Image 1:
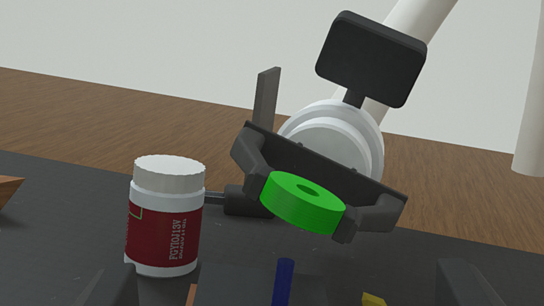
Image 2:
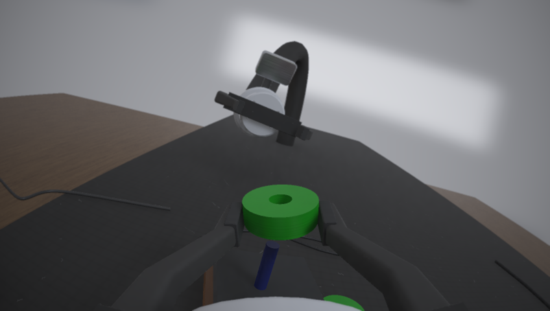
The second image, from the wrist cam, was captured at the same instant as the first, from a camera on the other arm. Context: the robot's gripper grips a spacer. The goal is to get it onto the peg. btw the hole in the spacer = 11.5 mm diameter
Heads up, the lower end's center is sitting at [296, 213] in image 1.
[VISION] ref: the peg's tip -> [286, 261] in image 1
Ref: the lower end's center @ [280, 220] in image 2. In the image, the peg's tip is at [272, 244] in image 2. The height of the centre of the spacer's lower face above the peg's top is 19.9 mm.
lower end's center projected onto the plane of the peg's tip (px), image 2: [271, 252]
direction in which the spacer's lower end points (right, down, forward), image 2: [0.03, 0.96, 0.28]
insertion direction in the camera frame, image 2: [-0.25, 0.95, 0.21]

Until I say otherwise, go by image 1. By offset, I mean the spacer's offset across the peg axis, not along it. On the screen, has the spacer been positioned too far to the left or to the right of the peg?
It has been positioned too far to the right.
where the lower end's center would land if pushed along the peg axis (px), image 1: [290, 254]

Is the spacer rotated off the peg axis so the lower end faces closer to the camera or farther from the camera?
closer

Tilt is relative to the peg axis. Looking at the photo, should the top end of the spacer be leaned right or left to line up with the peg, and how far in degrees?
Left, 16.1°

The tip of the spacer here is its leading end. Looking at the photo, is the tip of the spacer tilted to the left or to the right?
To the left.

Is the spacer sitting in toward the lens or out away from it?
out

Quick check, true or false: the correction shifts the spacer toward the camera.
True
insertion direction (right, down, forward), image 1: [-0.13, 0.96, 0.24]
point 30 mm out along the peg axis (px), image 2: [286, 196]
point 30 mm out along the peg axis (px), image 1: [295, 197]
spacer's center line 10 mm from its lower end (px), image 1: [306, 194]
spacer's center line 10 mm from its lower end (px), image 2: [280, 202]
